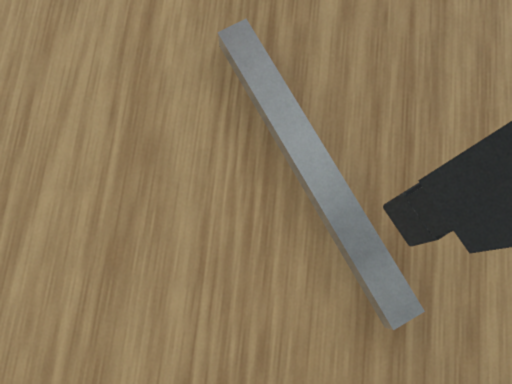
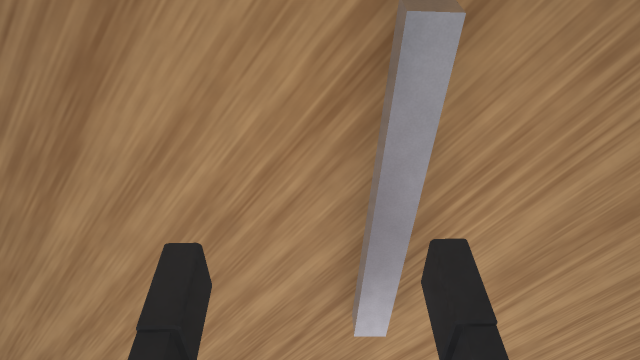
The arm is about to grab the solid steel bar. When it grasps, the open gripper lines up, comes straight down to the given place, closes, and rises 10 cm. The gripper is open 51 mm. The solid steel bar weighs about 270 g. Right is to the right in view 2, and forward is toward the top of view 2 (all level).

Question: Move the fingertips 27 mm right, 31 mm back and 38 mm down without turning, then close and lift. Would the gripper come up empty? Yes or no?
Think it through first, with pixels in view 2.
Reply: Open fingertips: [320, 236] and [467, 234]
Their height above the table: 29 mm
Way in: clear.
Between the pads: nothing. They close 16 mm short of it.
Answer: Yes

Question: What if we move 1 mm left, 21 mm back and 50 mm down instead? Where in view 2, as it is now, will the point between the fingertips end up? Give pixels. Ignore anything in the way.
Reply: [312, 191]

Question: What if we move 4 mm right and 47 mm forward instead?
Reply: [339, 82]

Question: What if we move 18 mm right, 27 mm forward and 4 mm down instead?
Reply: [405, 161]

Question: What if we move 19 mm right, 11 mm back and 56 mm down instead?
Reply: [368, 156]
